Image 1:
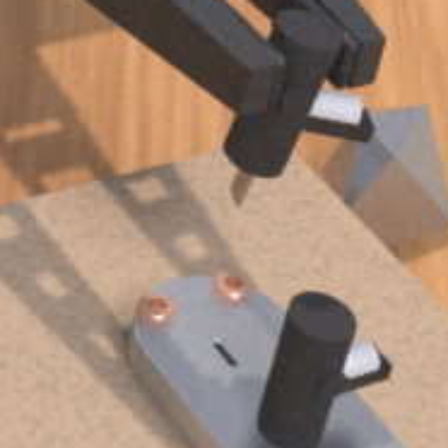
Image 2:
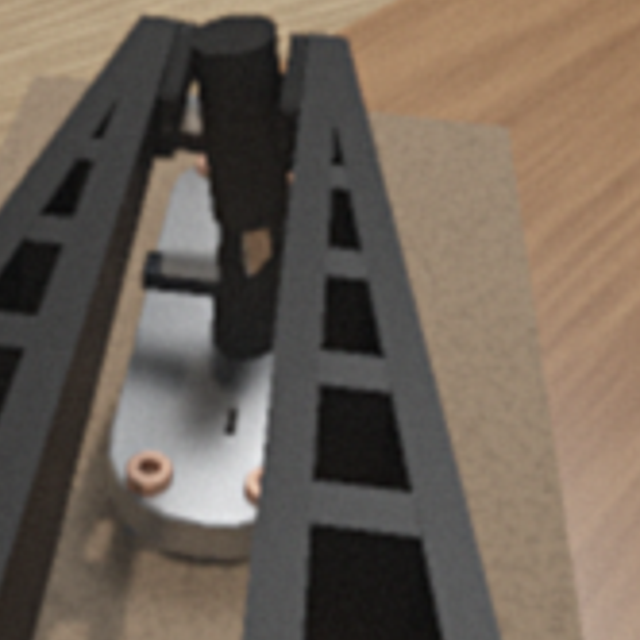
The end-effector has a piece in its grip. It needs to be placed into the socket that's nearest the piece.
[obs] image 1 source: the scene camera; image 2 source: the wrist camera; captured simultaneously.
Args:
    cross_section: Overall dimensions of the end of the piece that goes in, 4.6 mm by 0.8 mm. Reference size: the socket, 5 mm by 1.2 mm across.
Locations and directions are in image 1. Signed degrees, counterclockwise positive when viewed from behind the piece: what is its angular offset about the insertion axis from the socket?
-23

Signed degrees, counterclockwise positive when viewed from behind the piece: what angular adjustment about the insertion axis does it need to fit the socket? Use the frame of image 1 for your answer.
+23

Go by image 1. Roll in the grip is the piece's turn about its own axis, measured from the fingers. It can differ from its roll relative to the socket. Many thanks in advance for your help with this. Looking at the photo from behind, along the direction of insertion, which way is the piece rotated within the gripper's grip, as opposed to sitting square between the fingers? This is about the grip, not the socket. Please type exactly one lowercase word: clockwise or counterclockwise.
clockwise

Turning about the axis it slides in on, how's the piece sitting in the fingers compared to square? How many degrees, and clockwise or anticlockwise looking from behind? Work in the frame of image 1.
24 degrees clockwise

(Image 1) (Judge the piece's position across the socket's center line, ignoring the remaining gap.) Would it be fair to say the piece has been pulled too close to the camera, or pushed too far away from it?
pushed

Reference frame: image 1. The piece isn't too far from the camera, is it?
Yes, it is.
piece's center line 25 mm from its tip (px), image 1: (302, 45)
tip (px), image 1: (235, 197)
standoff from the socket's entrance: 25 mm
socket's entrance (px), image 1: (225, 353)
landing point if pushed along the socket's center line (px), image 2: (240, 449)

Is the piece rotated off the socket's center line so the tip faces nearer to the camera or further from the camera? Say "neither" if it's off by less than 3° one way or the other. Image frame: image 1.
nearer

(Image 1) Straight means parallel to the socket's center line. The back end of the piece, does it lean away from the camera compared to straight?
Yes
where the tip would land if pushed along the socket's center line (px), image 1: (198, 335)
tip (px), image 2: (258, 263)
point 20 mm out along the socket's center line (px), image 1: (255, 245)

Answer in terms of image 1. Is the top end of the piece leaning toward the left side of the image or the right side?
Right side
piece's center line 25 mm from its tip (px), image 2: (236, 54)

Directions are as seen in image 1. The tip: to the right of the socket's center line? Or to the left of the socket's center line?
left

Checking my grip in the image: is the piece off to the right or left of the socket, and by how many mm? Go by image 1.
Left, 4 mm
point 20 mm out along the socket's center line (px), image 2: (245, 276)
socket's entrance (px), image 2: (232, 420)

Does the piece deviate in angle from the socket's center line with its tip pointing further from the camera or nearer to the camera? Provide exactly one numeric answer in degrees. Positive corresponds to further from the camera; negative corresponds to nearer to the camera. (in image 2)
-1

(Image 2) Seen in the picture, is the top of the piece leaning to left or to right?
left

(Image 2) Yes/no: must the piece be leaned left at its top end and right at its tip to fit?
no
